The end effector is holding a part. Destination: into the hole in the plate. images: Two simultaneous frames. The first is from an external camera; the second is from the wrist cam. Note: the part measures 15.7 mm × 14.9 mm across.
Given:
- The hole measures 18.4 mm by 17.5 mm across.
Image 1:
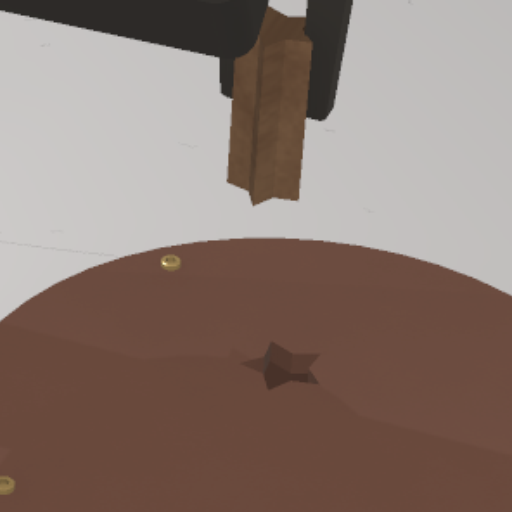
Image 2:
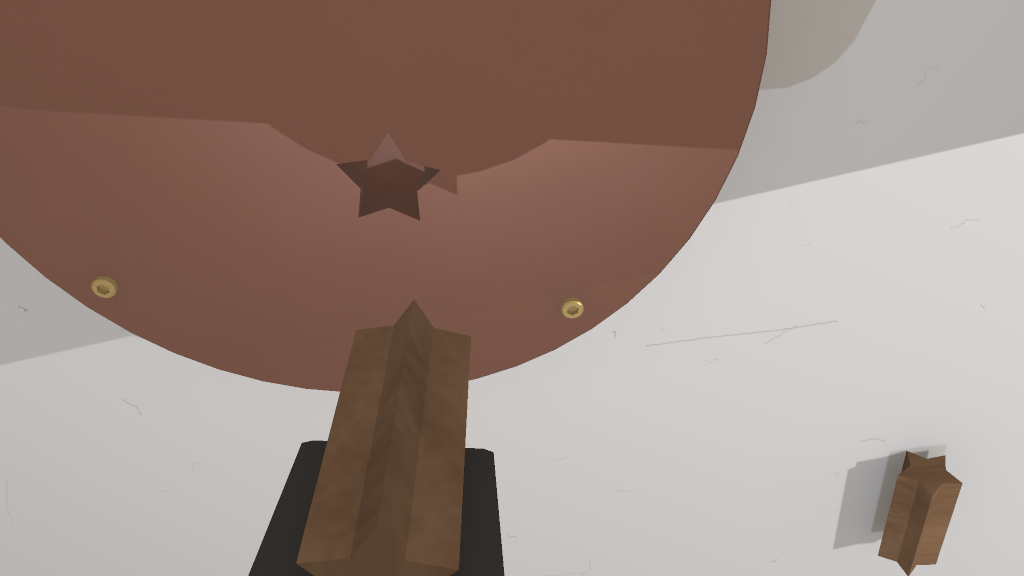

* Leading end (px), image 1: (266, 185)
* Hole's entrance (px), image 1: (283, 366)
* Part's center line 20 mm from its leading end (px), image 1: (273, 102)
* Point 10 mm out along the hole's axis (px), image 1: (286, 327)
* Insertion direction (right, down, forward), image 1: [-0.04, 0.79, 0.61]
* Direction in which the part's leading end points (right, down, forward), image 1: [-0.05, 0.76, 0.65]
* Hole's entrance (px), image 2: (388, 182)
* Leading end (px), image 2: (413, 347)
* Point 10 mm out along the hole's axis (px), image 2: (383, 211)
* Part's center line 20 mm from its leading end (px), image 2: (397, 453)
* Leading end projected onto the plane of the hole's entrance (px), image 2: (429, 194)
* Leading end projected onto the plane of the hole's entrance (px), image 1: (255, 352)
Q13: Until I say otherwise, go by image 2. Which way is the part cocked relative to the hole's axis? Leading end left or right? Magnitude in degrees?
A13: 2 degrees right
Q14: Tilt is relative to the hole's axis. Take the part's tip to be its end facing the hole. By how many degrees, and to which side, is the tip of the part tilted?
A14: 2° to the right
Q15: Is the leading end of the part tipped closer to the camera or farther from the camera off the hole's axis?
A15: Farther
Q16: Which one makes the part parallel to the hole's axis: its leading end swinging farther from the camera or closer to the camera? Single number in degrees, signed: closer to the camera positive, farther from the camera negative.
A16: +3
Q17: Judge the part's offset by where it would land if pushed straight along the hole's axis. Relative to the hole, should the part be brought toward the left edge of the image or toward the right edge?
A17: It should be brought toward the left edge.
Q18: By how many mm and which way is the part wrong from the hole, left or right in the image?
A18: 7 mm right
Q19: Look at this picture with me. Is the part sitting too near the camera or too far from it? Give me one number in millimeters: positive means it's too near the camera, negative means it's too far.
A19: -1 mm
